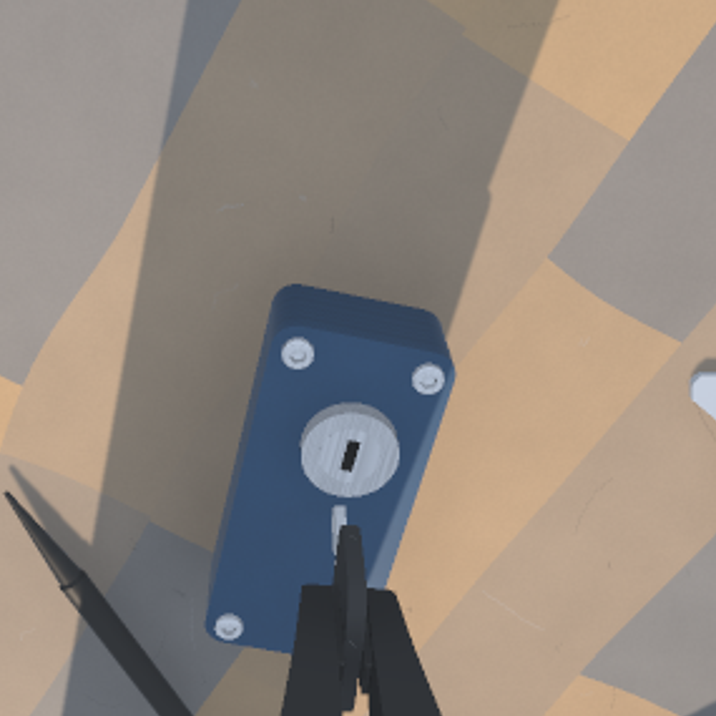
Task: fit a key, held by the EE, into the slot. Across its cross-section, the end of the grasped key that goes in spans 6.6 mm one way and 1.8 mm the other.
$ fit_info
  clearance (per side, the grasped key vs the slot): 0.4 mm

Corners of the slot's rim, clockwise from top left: (348, 439), (360, 442), (351, 472), (339, 469)
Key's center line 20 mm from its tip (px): (342, 576)
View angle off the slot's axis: 32 deg
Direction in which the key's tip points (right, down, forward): [0.02, -0.43, 0.90]
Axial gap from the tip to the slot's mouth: 1.75 cm
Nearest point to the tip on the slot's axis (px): (355, 505)
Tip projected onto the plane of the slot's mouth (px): (333, 462)
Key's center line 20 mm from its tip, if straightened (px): (342, 579)
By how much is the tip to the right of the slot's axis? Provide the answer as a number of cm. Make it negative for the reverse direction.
-0.34
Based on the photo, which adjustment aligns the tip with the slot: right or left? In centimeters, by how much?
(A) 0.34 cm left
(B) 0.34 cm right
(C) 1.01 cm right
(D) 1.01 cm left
B
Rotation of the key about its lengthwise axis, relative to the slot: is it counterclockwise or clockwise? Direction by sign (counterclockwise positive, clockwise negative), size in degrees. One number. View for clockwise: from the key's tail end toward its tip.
8
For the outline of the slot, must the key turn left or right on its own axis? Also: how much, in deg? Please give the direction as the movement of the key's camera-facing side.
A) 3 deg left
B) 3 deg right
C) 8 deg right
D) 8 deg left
C
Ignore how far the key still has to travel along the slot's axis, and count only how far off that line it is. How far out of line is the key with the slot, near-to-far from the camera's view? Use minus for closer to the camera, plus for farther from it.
+1.1 mm
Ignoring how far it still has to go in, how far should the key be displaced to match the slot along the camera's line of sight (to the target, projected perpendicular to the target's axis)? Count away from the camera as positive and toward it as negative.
-1.1 mm
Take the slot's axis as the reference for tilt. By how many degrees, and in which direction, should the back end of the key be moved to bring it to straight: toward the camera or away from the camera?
2°, away from the camera
